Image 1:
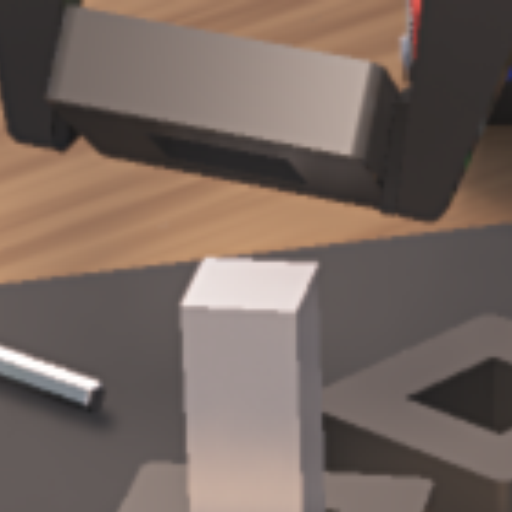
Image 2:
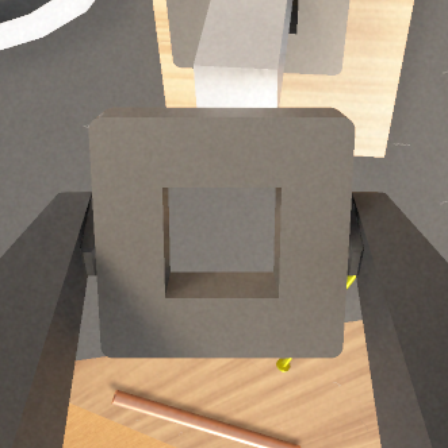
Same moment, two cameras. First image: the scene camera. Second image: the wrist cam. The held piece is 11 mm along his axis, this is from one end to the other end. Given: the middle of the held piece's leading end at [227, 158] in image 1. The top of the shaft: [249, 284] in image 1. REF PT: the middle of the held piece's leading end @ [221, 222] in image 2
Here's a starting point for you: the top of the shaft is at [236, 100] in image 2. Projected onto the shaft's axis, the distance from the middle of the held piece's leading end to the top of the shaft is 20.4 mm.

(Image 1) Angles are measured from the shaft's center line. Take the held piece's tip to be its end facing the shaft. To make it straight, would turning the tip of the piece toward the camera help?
No
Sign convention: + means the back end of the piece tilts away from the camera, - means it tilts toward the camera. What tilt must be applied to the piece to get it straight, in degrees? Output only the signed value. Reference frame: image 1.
-31
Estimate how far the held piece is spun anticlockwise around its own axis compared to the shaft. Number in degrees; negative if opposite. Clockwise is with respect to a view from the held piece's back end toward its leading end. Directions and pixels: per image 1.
0
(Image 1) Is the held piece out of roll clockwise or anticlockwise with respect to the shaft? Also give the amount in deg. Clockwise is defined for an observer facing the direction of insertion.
0°
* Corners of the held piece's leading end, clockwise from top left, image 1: [42, 99], [362, 160], [402, 215], [100, 156]
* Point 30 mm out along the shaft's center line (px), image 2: [211, 229]
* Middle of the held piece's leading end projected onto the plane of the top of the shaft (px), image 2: [236, 140]
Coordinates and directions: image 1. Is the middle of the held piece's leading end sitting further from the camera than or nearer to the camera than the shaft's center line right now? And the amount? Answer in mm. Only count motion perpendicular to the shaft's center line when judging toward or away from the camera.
9.2 mm nearer
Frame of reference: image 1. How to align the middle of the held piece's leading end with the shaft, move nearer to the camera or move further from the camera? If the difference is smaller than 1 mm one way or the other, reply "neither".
Further
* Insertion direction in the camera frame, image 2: [0.13, -0.75, 0.64]
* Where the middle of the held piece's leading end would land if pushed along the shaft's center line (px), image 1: [233, 315]
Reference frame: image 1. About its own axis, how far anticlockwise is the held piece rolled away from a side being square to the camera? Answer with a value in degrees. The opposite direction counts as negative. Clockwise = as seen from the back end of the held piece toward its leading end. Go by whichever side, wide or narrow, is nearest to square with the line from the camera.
-11
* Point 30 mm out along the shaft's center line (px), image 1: [241, 53]
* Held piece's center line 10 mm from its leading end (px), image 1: [244, 76]
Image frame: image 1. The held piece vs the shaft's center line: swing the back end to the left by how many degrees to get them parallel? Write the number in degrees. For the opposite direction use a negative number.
14
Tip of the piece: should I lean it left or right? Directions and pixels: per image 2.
Right.
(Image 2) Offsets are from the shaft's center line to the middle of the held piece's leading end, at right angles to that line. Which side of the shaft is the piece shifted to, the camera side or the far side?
The far side, 9.4 mm.
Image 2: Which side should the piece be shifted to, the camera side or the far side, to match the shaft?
The camera side, 9.4 mm.
